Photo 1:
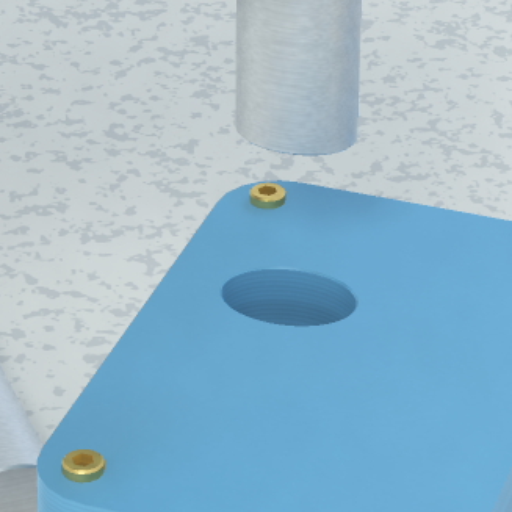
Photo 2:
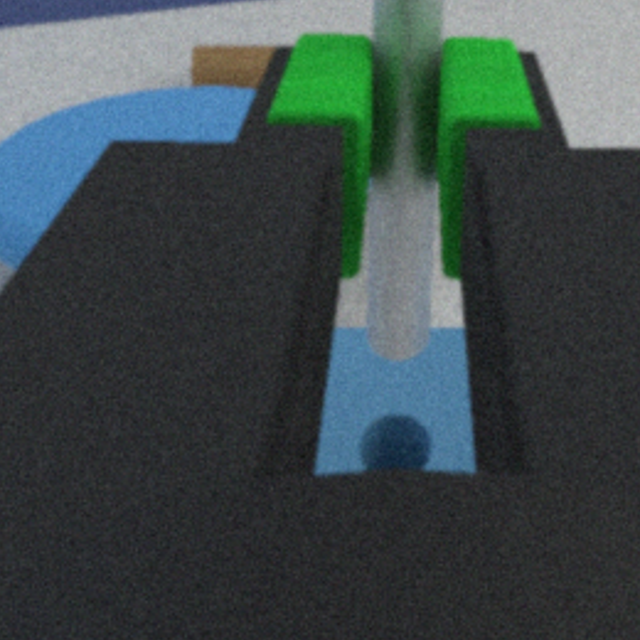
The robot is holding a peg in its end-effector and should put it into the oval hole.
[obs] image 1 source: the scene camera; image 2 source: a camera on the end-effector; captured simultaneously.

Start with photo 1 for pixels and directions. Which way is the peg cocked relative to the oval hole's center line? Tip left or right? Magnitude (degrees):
0 degrees
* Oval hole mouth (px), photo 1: (288, 295)
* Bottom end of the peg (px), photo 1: (296, 133)
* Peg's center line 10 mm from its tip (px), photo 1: (297, 53)
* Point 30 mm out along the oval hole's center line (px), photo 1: (294, 62)
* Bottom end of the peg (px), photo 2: (398, 334)
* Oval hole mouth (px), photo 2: (395, 445)
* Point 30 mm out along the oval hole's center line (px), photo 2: (399, 288)
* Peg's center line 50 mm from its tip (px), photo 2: (407, 38)
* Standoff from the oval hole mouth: 21 mm
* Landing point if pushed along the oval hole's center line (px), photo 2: (395, 444)
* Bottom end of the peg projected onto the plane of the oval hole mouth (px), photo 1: (292, 296)
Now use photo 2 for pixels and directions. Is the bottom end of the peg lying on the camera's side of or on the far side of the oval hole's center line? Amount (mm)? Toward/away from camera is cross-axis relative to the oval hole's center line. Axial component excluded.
0 mm
